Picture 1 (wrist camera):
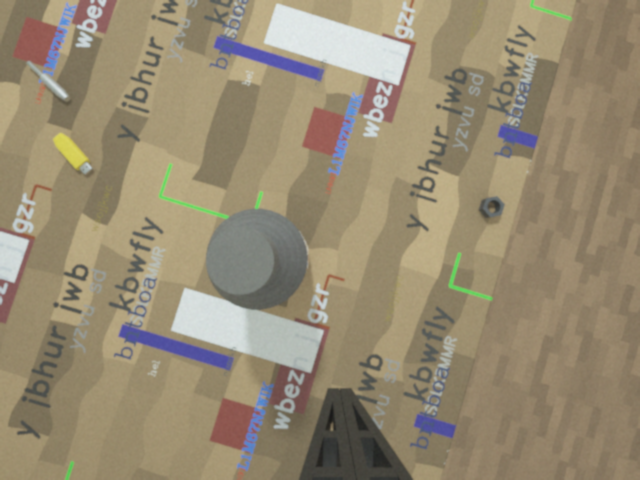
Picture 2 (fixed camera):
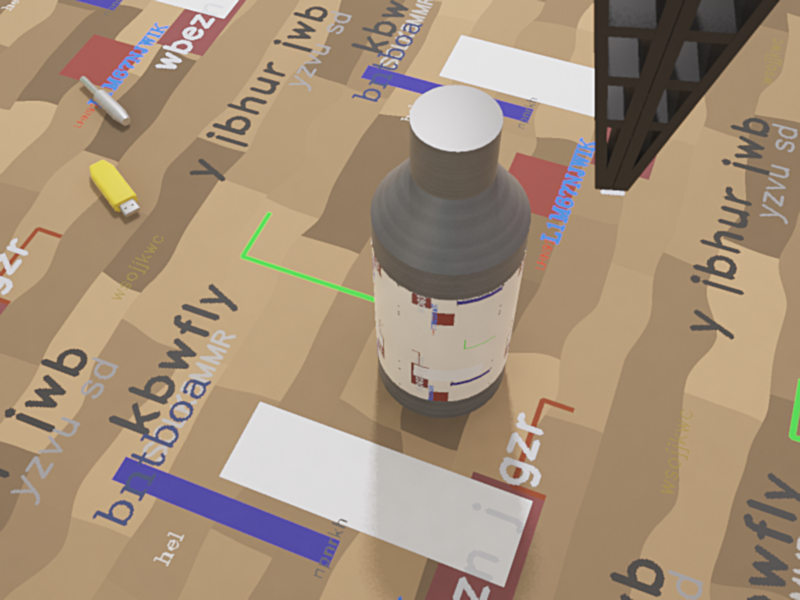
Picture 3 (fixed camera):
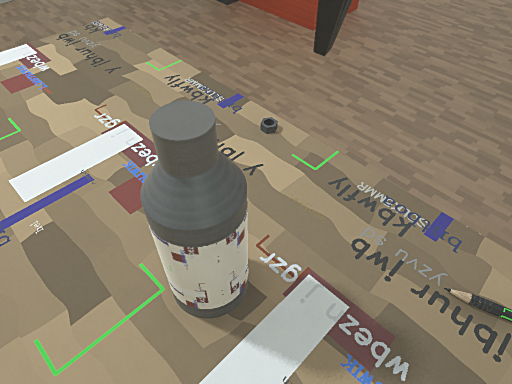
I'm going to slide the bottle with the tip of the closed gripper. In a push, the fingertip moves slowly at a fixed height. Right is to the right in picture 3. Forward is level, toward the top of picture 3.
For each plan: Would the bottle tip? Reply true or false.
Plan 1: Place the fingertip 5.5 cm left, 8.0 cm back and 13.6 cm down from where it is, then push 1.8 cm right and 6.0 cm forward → false
